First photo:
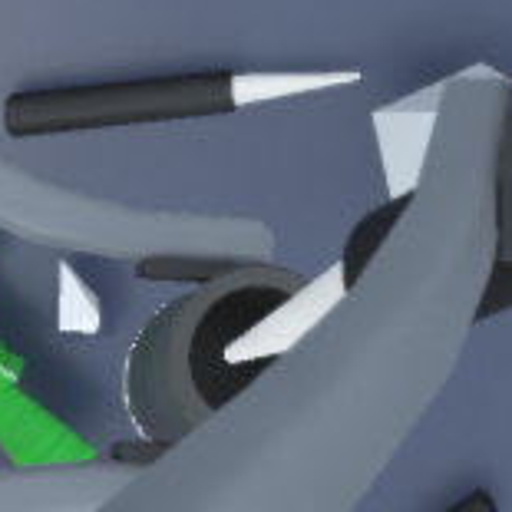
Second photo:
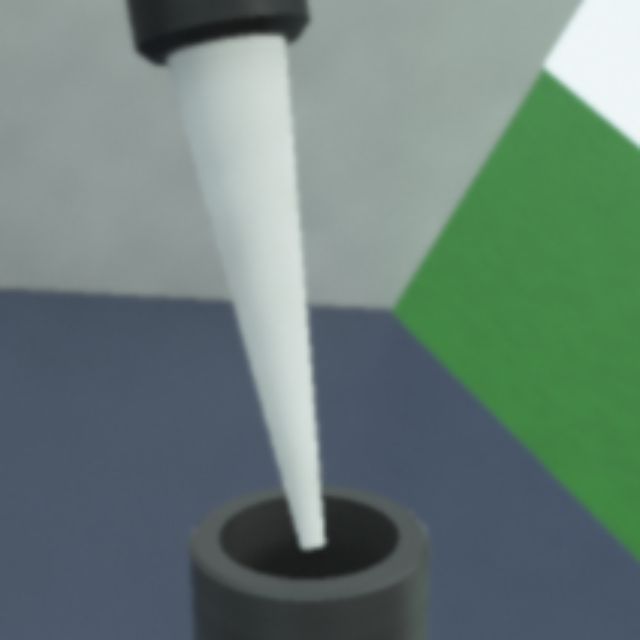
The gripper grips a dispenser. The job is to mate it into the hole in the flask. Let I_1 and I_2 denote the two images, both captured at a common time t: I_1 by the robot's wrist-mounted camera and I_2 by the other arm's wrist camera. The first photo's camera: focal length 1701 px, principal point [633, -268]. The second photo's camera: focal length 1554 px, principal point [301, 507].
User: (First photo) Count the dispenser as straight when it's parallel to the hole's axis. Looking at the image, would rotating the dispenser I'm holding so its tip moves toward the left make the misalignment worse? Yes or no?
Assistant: Yes

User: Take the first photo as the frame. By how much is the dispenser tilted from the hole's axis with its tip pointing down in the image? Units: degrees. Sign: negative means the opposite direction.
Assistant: 9

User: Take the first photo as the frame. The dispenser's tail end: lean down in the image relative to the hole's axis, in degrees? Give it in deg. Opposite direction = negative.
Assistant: -9
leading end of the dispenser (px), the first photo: [231, 354]
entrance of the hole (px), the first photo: [255, 352]
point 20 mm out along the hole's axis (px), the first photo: [274, 343]
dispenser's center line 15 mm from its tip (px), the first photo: [293, 325]
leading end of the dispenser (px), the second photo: [312, 545]
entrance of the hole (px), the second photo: [309, 535]
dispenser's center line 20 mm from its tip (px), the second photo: [266, 285]
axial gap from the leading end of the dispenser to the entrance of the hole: 0 mm
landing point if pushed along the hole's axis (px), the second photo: [312, 550]
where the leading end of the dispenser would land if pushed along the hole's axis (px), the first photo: [231, 354]
